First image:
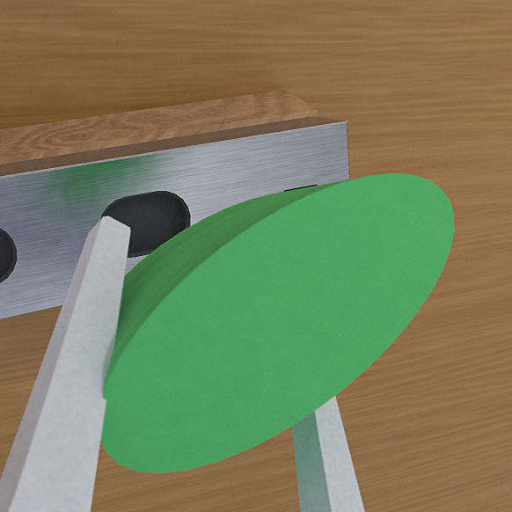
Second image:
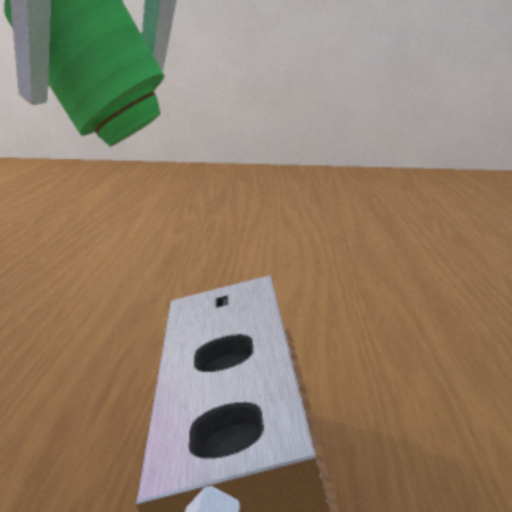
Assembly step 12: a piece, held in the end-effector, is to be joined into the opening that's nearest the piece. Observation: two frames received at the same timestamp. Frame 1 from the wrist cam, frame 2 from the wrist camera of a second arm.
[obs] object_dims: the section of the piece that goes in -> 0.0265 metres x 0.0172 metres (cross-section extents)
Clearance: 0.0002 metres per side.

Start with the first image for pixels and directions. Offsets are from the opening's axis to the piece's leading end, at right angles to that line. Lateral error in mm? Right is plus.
-1.4 mm
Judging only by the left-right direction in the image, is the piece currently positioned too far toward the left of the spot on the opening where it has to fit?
Yes
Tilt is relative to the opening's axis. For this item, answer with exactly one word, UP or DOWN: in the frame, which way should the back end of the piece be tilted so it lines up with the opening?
DOWN
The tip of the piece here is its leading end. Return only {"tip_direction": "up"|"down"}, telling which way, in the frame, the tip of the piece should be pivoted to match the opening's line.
{"tip_direction": "up"}
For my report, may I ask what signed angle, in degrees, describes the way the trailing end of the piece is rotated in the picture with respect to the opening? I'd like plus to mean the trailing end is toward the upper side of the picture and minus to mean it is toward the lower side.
+16°
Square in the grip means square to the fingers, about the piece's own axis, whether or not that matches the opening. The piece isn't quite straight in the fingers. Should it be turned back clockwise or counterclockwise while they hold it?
It should be turned back counterclockwise, 33 degrees.
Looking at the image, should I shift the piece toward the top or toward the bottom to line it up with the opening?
Shift it toward the bottom of the image.
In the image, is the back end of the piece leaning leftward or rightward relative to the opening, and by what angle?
Rightward, 3°
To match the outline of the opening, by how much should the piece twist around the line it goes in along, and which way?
Clockwise, 19°.
